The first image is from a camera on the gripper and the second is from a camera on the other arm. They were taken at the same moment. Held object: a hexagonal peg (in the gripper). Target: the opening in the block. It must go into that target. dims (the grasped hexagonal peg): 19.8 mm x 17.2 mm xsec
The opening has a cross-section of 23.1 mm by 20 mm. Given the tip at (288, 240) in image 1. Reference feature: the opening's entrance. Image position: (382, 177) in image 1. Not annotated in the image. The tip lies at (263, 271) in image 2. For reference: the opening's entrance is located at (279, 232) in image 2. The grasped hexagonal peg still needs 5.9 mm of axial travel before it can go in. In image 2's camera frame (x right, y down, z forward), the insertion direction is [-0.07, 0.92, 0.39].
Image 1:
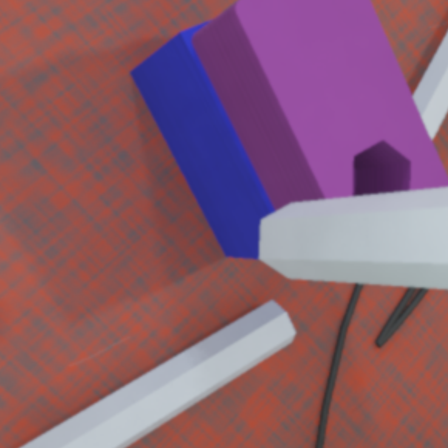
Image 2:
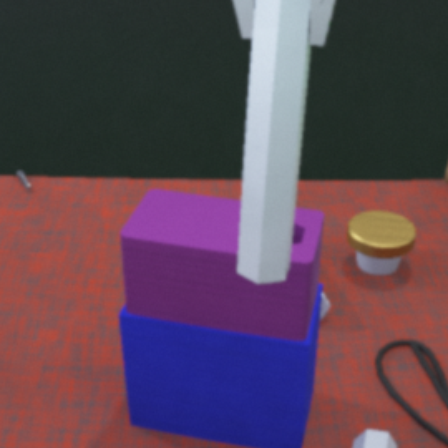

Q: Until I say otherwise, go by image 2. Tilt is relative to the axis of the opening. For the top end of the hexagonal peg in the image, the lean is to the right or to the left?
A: right
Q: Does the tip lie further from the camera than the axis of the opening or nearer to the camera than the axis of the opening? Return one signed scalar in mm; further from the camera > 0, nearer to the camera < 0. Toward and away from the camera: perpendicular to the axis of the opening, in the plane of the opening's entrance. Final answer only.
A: -37.0
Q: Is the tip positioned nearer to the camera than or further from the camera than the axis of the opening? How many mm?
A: Nearer, 37.0 mm
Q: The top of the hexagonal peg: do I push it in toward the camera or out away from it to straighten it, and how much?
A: In toward the camera, 4 degrees
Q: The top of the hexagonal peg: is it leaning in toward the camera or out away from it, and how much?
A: Out away from the camera, 4 degrees
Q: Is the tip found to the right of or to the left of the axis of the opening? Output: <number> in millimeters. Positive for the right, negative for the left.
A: -5.3
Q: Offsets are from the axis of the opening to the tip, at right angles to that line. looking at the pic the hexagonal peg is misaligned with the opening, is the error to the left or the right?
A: to the left
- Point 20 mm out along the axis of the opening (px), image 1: (419, 173)
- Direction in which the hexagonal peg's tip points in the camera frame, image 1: [-0.61, 0.07, 0.79]
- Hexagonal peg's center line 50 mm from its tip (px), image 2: (273, 142)
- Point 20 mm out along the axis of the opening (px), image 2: (281, 189)
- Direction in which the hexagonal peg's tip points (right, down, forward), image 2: [-0.10, 0.94, 0.33]
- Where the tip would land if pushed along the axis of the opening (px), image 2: (263, 284)
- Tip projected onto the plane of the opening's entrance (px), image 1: (279, 240)
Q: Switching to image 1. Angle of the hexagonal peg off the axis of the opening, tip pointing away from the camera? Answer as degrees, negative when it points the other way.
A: -4
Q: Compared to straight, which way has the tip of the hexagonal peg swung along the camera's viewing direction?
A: Toward the camera
